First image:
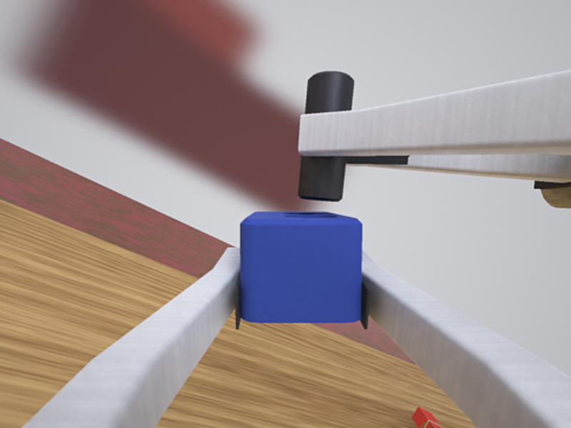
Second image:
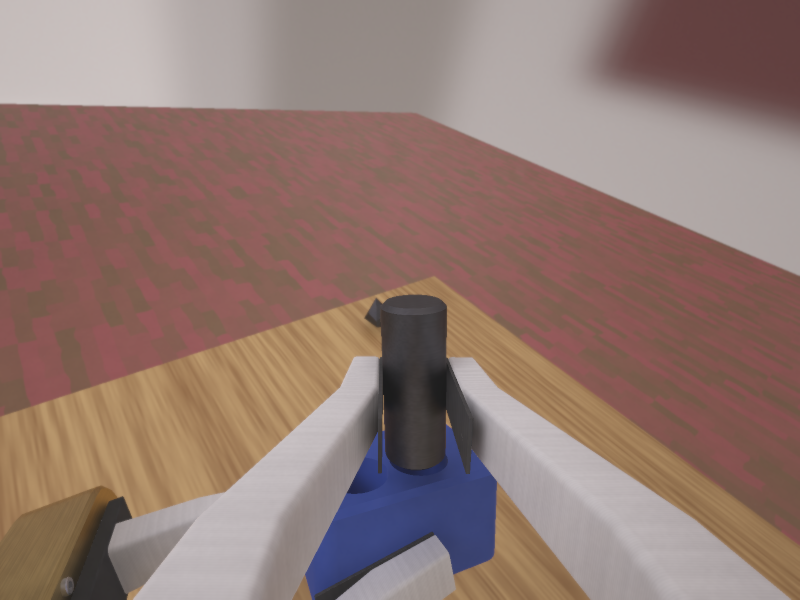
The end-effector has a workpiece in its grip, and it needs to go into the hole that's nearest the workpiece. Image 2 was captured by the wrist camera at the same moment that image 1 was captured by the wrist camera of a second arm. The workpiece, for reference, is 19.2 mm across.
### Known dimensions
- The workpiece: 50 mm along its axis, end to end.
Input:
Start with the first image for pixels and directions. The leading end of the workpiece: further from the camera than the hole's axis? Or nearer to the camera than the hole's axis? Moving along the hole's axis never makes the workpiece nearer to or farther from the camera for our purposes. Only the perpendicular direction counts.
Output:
Nearer

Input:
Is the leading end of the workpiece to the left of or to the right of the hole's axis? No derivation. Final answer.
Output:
Right

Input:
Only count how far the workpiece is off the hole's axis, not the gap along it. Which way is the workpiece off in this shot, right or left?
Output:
It's off to the right.

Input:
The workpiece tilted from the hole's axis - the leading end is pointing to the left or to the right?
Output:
Left

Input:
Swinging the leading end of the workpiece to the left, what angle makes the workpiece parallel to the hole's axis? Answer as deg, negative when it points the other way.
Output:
-5

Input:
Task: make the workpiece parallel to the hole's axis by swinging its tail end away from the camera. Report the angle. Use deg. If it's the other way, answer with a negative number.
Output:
+2

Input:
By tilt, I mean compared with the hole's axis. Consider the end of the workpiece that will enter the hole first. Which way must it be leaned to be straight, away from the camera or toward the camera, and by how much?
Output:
Toward the camera, 2°

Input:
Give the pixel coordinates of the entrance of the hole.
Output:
[304, 213]

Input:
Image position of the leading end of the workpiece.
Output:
[319, 200]

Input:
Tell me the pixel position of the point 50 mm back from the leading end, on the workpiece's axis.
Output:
[330, 79]

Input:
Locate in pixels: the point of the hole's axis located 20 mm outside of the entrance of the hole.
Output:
[304, 168]

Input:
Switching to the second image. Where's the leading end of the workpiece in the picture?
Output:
[415, 453]

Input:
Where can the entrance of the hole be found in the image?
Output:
[418, 458]

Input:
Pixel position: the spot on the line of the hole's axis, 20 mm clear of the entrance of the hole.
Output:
[418, 402]

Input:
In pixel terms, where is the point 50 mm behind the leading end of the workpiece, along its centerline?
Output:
[413, 302]

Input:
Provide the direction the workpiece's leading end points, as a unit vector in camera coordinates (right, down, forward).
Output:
[0.03, 0.97, 0.25]

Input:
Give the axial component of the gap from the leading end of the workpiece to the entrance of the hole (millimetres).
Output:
6.0 mm

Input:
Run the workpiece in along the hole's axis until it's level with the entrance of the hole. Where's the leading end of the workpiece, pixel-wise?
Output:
[415, 471]

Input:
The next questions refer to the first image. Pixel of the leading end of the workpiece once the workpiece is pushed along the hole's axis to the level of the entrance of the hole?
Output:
[319, 213]
